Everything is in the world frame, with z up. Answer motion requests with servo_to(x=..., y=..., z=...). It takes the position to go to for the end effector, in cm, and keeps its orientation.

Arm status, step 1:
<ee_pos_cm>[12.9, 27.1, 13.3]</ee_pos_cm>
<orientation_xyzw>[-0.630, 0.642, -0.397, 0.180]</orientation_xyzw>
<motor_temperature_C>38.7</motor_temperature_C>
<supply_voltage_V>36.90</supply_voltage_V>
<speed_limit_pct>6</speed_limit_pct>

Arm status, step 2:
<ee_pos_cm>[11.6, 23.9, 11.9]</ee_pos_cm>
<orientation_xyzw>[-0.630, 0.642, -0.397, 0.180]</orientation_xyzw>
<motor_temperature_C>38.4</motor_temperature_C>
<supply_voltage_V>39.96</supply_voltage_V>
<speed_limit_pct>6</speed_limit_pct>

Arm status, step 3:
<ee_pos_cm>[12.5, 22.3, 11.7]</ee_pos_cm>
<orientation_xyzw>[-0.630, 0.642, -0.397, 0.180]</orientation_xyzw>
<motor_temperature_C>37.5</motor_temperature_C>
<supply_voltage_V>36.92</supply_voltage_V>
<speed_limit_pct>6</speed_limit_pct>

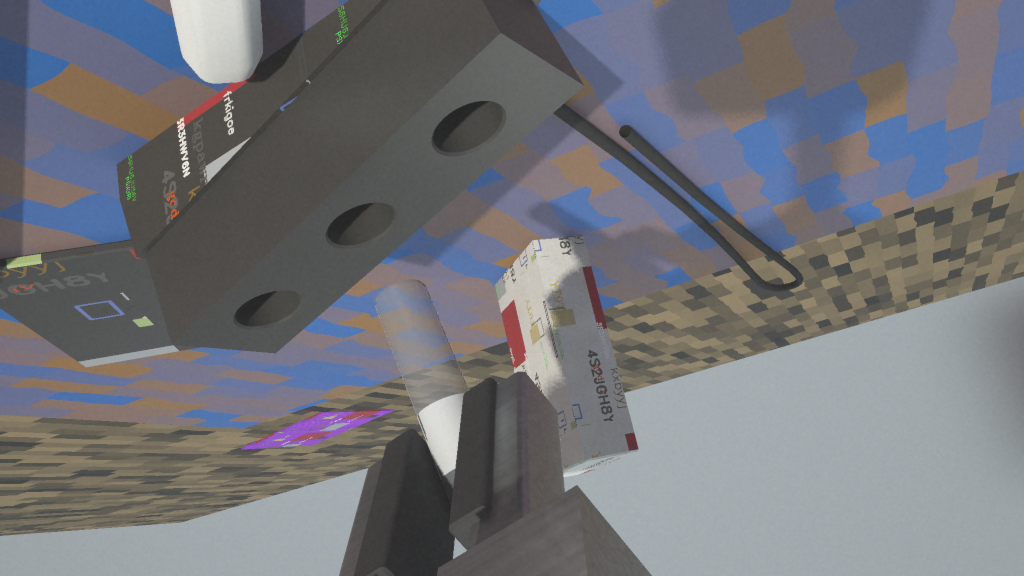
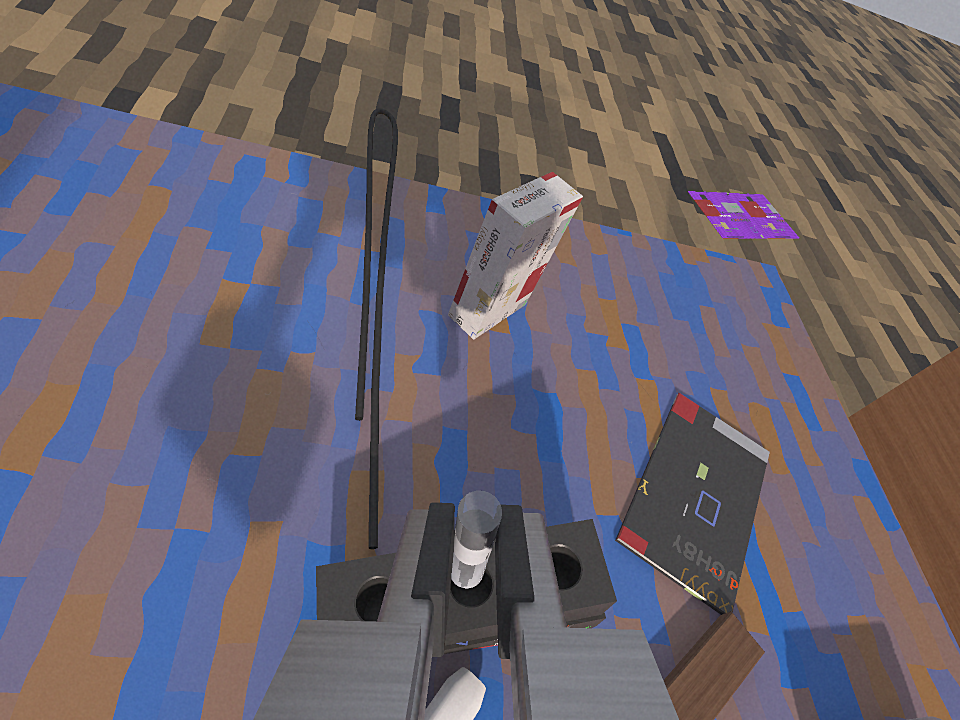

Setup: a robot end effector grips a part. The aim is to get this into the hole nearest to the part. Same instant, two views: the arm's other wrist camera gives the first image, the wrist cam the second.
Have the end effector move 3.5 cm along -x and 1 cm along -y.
servo_to(x=9.0, y=21.3, z=11.7)

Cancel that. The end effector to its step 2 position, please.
servo_to(x=11.6, y=23.9, z=11.9)
